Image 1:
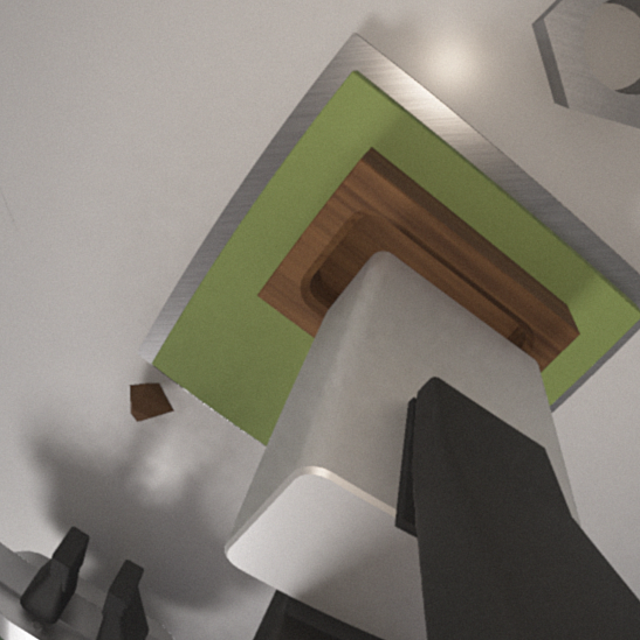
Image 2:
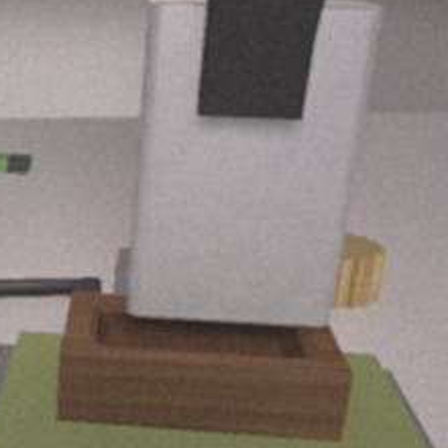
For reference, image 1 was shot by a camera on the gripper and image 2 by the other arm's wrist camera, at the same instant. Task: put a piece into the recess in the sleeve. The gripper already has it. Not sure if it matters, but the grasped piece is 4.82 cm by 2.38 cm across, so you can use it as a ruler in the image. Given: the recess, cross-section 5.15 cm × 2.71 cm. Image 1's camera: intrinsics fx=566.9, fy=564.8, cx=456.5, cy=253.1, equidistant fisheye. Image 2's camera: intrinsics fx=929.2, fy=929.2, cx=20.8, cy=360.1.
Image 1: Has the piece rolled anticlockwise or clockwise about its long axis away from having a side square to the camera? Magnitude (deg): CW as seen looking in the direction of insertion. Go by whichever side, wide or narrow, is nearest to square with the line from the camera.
Clockwise, 36°

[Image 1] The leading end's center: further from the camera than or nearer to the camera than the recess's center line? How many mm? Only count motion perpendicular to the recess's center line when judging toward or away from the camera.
Further, 3.4 mm

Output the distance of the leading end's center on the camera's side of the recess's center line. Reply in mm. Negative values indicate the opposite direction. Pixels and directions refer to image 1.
-3.4

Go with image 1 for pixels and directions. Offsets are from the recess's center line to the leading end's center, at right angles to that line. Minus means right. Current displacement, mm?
-4.2 mm

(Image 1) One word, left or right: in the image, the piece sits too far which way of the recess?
right

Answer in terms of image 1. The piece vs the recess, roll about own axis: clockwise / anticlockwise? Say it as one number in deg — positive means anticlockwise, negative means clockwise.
+1

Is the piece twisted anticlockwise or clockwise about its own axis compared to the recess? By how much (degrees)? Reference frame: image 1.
Anticlockwise, 1°
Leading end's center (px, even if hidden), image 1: [433, 344]
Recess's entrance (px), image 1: [418, 317]
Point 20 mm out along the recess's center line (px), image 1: [413, 358]
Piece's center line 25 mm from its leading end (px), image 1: [430, 405]
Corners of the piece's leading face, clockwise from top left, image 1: [381, 248], [540, 366], [479, 425], [323, 319]
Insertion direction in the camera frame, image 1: [-0.01, -0.33, 0.94]
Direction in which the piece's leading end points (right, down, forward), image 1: [-0.01, -0.33, 0.94]
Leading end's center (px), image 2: [223, 305]
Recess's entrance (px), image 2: [199, 328]
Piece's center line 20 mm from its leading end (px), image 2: [233, 227]
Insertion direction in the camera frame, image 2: [-0.02, 0.91, 0.42]
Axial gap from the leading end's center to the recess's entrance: 6.8 mm
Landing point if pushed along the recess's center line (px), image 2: [220, 330]
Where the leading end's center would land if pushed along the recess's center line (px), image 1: [434, 331]
